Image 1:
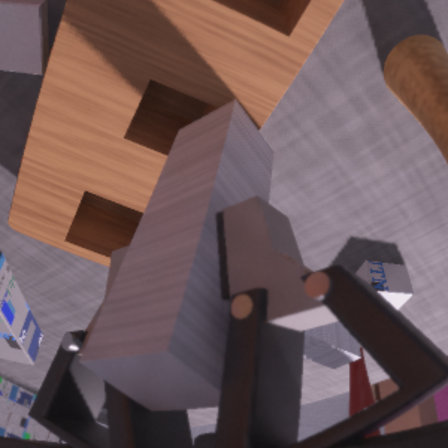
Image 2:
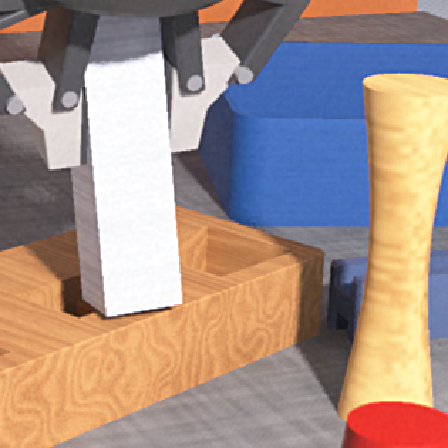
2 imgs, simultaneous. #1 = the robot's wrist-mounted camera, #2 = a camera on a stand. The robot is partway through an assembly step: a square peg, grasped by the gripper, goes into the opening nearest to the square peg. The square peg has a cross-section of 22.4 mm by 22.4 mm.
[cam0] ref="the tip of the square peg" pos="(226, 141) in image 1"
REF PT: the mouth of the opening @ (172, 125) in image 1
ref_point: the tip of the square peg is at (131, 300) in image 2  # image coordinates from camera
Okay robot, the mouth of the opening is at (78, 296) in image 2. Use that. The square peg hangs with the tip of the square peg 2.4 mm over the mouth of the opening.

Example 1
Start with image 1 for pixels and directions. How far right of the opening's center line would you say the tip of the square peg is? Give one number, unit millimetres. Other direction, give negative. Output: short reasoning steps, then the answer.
Tip at (226, 141), opening at (172, 125)
Gap along the axis ≈ 2.4 mm
Pushed straight in, it lands at (226, 136)
Its miss has a component of 54.9 px right
Scale that way ≈ 3.06 px/mm
Offset = 54.9 / 3.06 = 17.9 mm
=> 17.9
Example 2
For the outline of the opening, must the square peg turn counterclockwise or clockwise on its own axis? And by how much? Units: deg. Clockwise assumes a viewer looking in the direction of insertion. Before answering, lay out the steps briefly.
Across its tip, its midline runs from (206, 115) to (245, 165)
Matched to the opening, that would run from (195, 125) to (256, 156)
So it's rolled about 28° clockwise
=> 28° counterclockwise
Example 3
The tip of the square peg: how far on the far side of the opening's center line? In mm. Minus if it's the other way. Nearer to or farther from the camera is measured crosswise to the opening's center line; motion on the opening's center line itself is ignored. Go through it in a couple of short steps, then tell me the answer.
Image 1: tip at (226, 141), opening at (172, 125)
Image 2: tip at (131, 300), opening at (78, 296)
Let g be the gap along the axis, d the offset away from image 1's camera, and s the offset to the right in image 1
s ≈ 17.9 mm
In image 1 it looks 2.0 mm out along the axis: 0.59 g + 0.81 d - 0.09 s = 2.0
In image 2 it looks -1.1 mm out along the axis: 0.94 g - 0.32 d - 0.14 s = -1.1
Solving: g = 2.4 mm, d = 2.7 mm
=> 2.7
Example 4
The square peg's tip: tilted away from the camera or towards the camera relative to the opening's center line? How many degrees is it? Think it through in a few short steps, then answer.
Tip at (226, 141)
50 mm back along its center line: (195, 257)
If it were straight, that would be at (223, 266)
The difference has a component of 5.3 px towards the camera
At about 2.5 px/mm, that's 5.3 / 2.5 = 2.1 mm
Its back end leans asin(2.1 / 50) = 2° that way, so its tip points away from the camera
=> 2° away
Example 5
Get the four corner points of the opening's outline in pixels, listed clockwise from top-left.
(150, 79), (225, 110), (191, 165), (123, 138)
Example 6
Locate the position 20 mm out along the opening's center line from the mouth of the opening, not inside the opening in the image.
(165, 164)
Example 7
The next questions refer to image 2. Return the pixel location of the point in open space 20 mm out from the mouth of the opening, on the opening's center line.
(79, 231)
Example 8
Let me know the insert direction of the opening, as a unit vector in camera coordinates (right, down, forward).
[-0.04, 0.95, 0.32]
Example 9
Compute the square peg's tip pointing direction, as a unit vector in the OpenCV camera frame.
[0.07, 0.97, 0.24]
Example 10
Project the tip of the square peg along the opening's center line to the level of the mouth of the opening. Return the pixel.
(131, 308)
